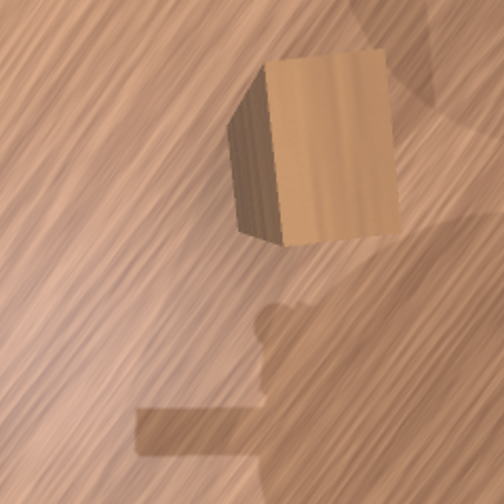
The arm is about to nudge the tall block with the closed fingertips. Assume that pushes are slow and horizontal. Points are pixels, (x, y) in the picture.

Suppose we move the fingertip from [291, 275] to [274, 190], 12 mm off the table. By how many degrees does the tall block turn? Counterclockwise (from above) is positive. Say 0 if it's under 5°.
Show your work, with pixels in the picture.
In the picture, it goes mostly up.
The center of mass is at [291, 165]. Projected to the push's height, it's at [270, 173].
The push's line passes through the center of mass.
Pushing up, through the center of mass, slides it with almost no turn.
Answer: 0
